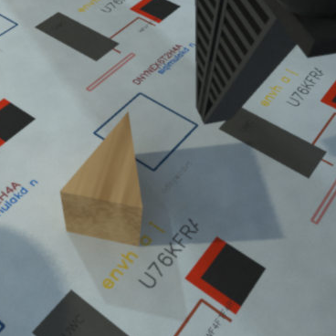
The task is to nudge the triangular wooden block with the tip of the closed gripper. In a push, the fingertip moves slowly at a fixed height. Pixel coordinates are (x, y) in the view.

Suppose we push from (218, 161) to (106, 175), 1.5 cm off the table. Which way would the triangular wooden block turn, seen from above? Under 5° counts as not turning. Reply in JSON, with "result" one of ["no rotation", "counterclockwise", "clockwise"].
{"result": "counterclockwise"}
